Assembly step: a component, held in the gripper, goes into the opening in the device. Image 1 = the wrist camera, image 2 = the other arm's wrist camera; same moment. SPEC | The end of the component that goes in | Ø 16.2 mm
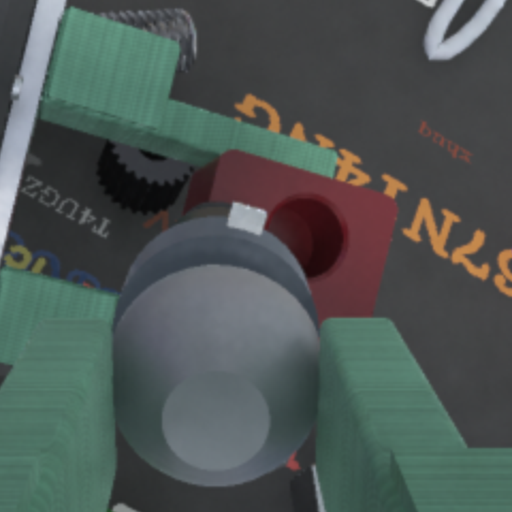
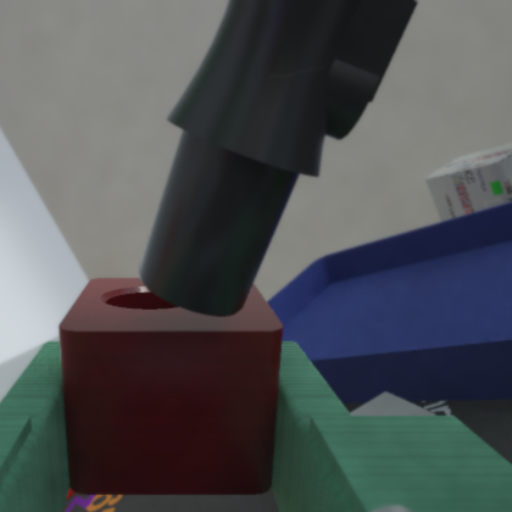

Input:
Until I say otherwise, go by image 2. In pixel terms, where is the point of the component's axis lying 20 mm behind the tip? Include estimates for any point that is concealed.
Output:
[241, 152]
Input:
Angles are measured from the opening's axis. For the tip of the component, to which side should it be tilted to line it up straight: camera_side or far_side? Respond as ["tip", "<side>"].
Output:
["tip", "camera_side"]
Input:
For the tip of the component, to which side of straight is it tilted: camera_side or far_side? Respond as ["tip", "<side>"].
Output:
["tip", "far_side"]
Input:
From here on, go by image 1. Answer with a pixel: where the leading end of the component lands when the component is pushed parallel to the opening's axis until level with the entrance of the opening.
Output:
[209, 243]
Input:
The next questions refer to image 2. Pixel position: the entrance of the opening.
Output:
[151, 296]
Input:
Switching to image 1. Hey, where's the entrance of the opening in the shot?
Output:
[306, 238]
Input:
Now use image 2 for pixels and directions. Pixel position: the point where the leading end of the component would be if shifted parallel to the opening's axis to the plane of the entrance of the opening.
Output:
[189, 326]
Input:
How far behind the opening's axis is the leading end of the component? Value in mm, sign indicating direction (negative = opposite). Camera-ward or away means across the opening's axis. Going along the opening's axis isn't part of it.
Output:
-20
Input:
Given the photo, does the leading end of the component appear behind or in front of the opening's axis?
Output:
In front
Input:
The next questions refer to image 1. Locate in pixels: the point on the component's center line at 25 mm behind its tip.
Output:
[215, 271]
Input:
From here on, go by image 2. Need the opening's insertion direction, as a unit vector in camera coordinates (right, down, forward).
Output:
[0.00, 0.94, 0.34]
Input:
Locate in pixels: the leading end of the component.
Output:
[189, 290]
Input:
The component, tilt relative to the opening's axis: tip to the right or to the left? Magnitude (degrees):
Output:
Left, 18°
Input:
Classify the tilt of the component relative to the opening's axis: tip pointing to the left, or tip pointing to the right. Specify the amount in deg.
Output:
Left, 18°
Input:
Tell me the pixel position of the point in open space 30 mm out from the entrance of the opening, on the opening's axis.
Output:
[149, 117]
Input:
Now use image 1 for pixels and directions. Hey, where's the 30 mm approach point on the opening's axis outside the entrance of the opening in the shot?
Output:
[360, 226]
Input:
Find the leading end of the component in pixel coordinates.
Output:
[215, 241]
